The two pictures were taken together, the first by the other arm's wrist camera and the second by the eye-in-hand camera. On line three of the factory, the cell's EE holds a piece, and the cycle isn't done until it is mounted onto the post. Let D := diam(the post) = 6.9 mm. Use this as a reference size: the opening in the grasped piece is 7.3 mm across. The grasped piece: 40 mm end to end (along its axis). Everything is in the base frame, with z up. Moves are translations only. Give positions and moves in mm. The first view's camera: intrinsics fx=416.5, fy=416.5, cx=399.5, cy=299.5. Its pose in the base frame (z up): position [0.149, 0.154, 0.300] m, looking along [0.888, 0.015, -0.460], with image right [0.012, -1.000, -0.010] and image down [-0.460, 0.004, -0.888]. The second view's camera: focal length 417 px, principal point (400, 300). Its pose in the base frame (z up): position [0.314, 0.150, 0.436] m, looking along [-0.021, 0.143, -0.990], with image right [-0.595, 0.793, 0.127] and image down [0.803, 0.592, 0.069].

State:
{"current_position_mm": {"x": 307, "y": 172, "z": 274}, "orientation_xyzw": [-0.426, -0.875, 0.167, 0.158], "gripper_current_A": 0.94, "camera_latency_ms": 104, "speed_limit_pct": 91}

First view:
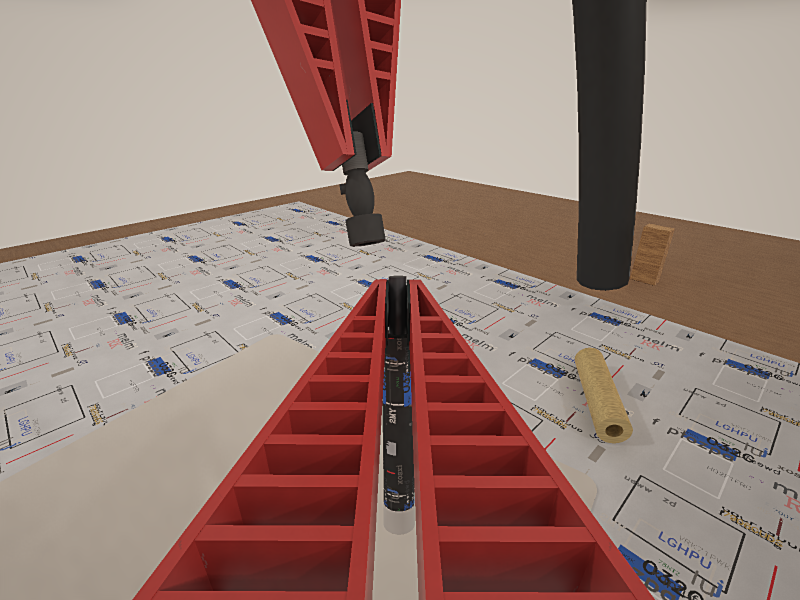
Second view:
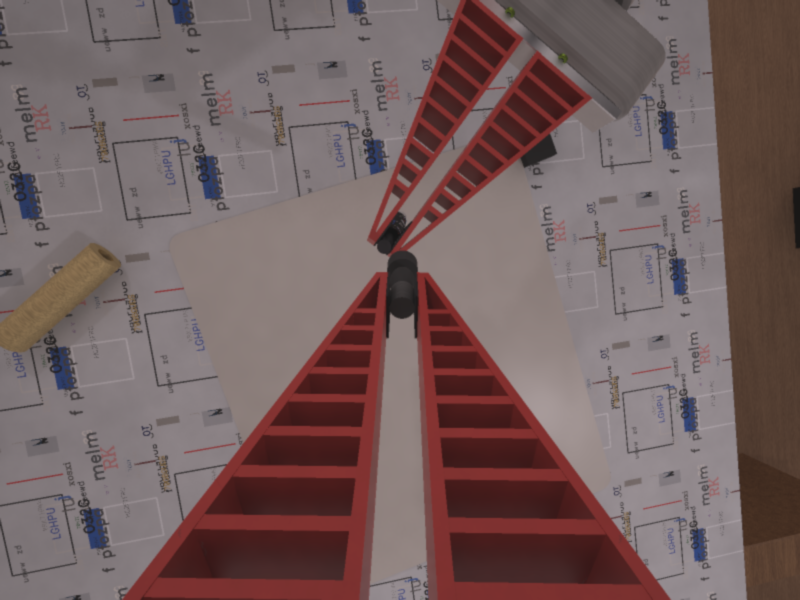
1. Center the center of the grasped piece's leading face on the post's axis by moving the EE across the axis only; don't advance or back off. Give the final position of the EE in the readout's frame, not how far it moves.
{"x": 309, "y": 161, "z": 274}
